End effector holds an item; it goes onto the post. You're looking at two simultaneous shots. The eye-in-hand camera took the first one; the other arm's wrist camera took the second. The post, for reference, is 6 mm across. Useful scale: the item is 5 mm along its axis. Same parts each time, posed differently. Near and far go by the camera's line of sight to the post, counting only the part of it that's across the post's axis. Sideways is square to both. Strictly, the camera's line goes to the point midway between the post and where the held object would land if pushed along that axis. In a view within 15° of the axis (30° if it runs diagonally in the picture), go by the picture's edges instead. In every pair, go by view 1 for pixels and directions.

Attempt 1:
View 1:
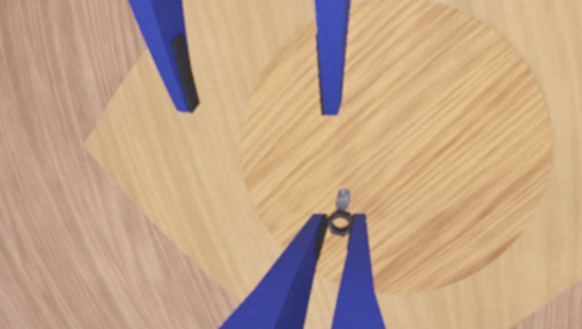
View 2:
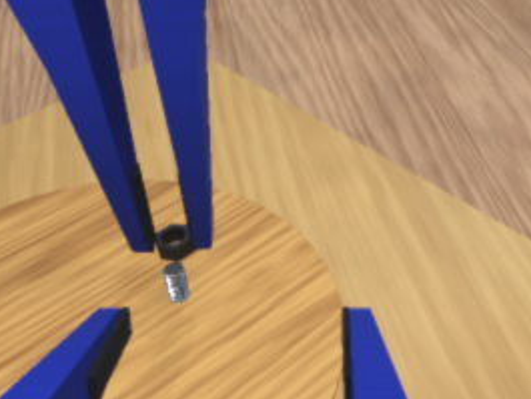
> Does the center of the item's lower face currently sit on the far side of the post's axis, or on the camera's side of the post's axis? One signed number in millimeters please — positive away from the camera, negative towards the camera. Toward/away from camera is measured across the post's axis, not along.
7
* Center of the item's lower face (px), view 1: (340, 219)
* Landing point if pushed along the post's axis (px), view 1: (341, 218)

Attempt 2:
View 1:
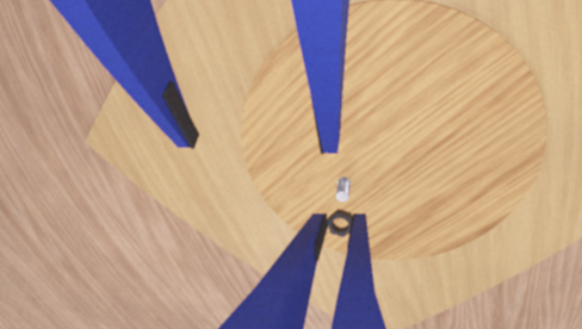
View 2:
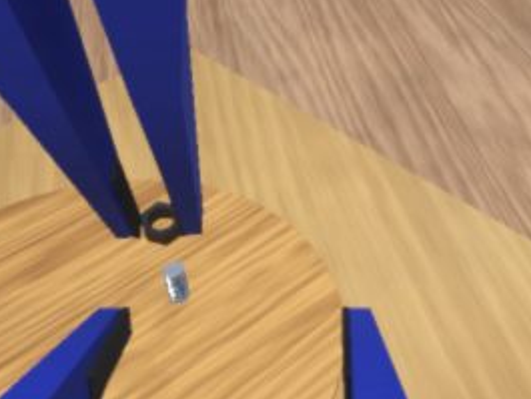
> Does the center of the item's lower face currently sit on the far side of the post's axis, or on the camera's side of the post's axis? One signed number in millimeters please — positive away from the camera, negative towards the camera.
2
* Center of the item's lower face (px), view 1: (341, 219)
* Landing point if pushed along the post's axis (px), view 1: (343, 200)

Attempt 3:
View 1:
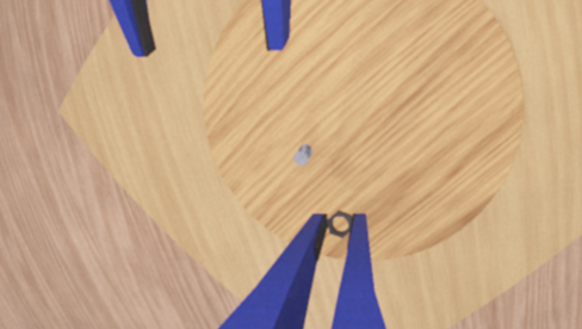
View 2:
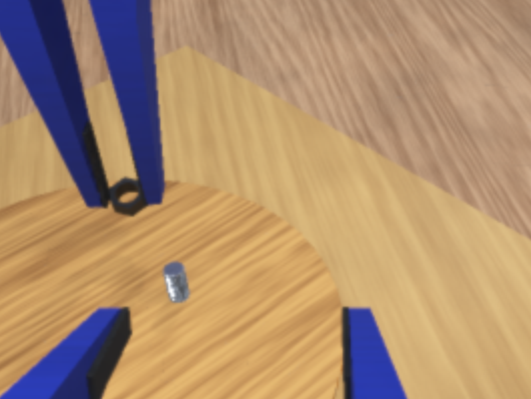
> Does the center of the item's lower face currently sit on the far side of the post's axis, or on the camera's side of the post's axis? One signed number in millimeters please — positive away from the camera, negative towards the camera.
20
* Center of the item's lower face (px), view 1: (341, 222)
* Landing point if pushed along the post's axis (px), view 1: (341, 220)

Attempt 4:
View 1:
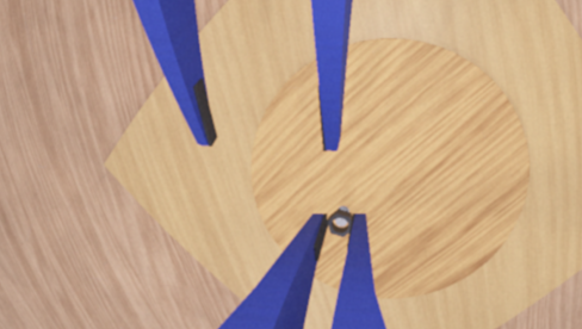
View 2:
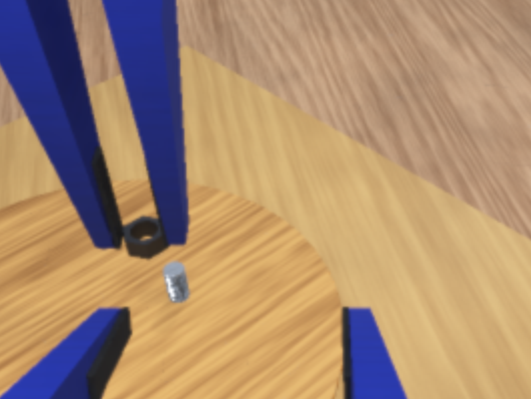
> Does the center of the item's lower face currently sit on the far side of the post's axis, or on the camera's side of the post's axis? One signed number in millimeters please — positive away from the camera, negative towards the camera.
-10
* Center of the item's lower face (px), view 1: (341, 220)
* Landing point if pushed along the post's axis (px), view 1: (345, 202)

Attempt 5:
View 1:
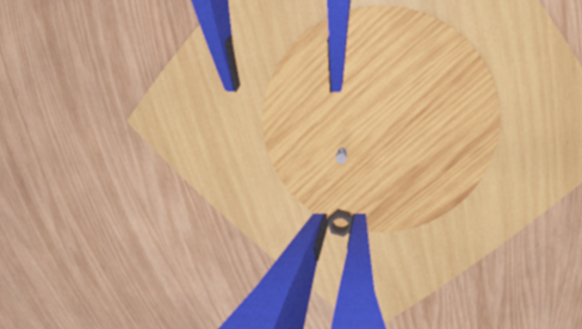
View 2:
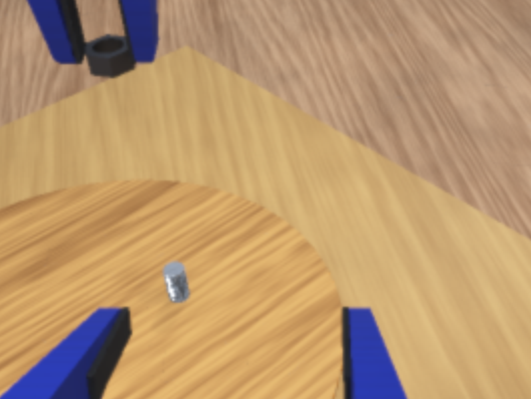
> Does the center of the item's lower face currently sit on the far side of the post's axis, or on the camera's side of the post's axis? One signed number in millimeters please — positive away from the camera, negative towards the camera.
2
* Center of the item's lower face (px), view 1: (341, 219)
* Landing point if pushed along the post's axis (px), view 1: (348, 163)

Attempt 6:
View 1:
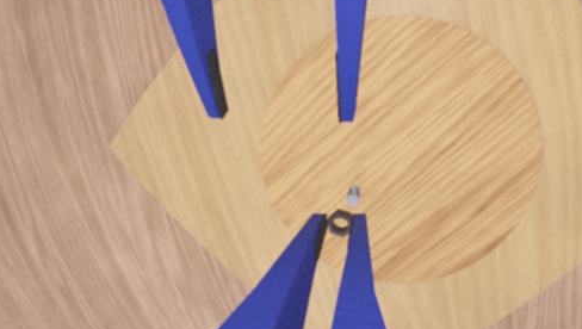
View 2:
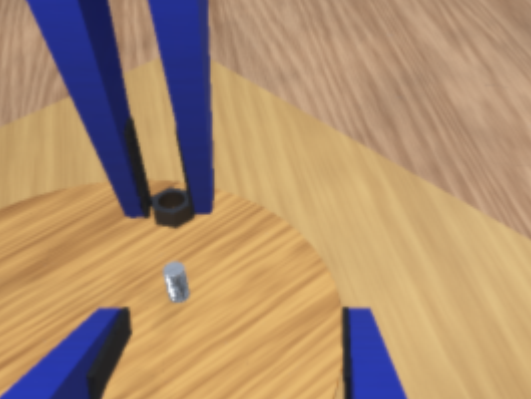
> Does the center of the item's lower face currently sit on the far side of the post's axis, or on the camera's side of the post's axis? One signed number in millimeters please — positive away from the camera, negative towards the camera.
1
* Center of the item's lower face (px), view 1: (341, 219)
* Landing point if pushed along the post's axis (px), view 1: (345, 201)
